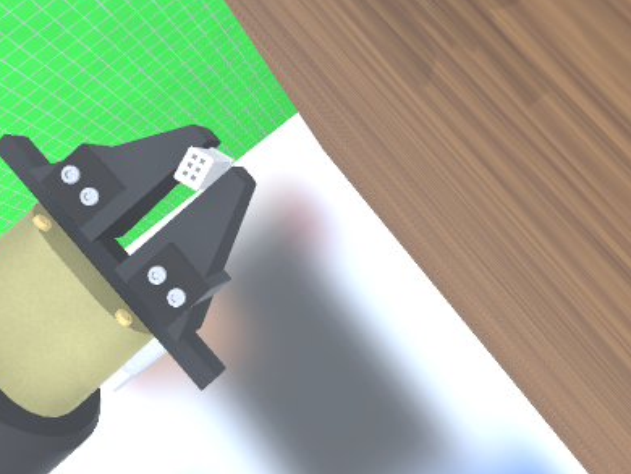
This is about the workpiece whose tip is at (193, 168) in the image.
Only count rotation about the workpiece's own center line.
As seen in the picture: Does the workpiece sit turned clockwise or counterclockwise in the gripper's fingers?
Counterclockwise
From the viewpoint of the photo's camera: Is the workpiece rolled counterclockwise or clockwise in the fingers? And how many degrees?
19° counterclockwise
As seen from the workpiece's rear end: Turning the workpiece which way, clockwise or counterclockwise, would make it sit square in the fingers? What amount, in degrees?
19° counterclockwise
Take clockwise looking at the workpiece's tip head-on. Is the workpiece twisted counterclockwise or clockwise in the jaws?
Counterclockwise
